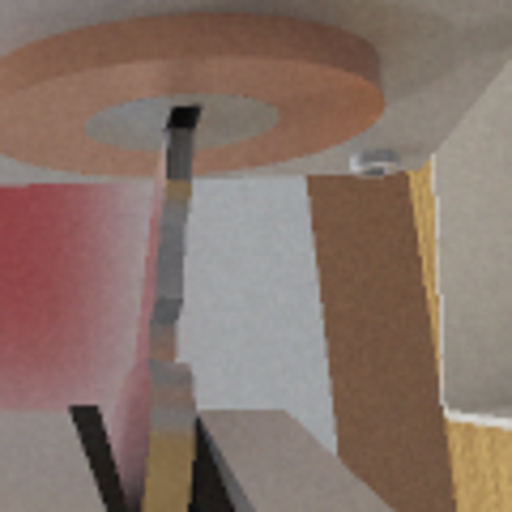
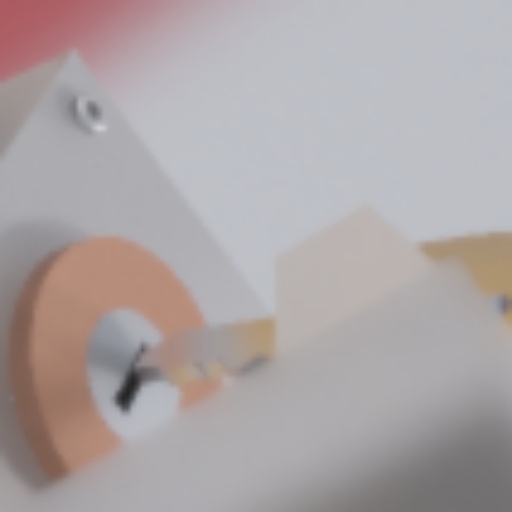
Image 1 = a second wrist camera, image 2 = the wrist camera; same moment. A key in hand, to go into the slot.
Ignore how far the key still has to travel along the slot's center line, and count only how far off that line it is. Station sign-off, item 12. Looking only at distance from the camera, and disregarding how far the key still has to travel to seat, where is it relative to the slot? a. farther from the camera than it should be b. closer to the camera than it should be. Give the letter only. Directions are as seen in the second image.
a

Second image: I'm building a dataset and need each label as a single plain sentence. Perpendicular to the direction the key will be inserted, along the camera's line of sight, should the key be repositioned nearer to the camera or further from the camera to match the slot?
It should be repositioned nearer to the camera.

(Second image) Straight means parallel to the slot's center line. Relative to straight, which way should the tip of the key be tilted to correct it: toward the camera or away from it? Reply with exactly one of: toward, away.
away

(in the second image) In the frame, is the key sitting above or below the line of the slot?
Above

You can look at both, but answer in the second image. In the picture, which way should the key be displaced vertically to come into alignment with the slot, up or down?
Down

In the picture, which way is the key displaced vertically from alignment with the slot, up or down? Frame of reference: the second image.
Up

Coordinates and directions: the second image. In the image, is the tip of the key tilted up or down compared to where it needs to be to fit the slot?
up
